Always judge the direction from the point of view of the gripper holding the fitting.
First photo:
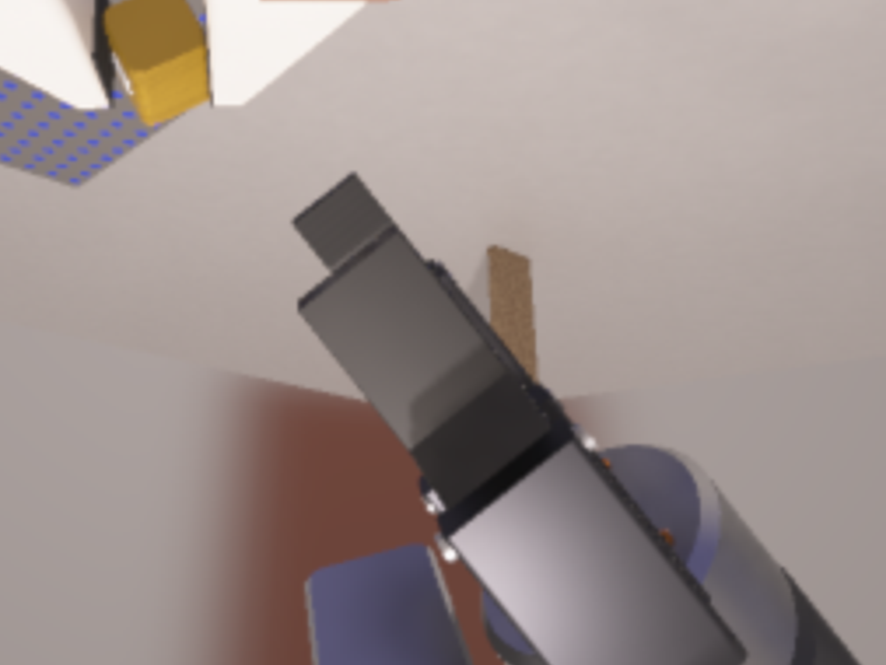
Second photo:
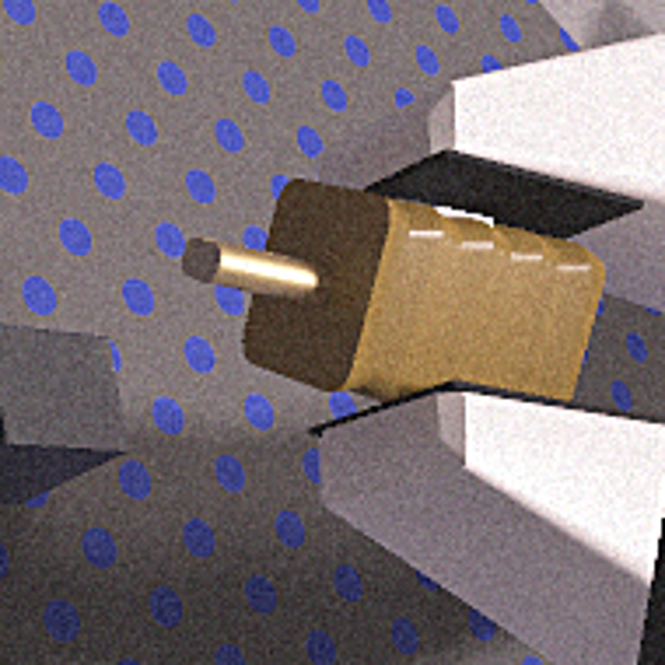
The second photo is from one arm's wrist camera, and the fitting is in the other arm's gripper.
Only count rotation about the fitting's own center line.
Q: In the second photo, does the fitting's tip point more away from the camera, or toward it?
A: Toward

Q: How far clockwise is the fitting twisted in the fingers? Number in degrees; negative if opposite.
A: -26

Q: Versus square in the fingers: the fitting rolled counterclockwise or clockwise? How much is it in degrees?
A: Counterclockwise, 26°
